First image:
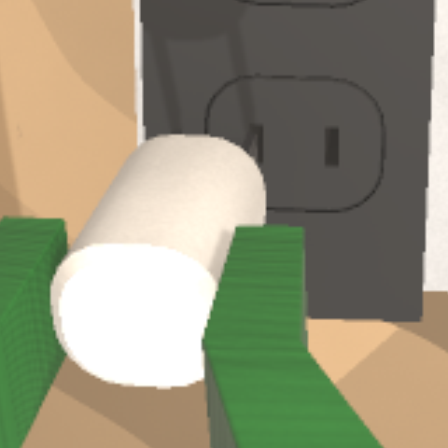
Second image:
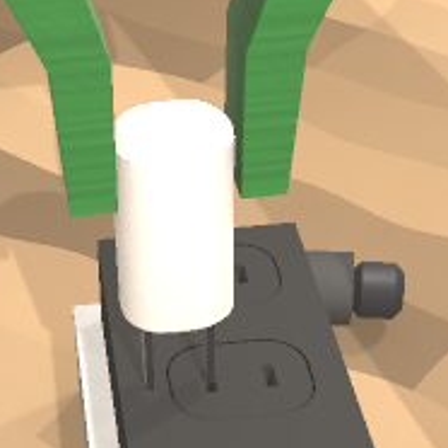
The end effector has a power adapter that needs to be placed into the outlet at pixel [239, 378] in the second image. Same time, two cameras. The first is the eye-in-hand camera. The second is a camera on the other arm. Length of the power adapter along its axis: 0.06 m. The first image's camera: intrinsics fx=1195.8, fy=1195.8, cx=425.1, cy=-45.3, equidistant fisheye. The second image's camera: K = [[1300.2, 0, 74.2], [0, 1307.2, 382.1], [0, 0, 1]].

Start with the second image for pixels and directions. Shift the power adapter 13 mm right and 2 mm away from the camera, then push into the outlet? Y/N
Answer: Yes. It's already straight, so go ahead.
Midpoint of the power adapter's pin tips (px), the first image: (215, 148)
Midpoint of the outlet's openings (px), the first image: (294, 145)
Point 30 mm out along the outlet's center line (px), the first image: (276, 219)
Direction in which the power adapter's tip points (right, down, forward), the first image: [0.00, -0.21, 0.98]
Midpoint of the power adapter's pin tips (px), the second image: (178, 377)
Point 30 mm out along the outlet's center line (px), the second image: (243, 262)
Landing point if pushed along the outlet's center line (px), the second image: (178, 384)
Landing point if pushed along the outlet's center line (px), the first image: (217, 143)
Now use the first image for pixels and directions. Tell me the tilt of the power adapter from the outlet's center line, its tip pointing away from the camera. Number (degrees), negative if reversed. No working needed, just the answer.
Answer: 0
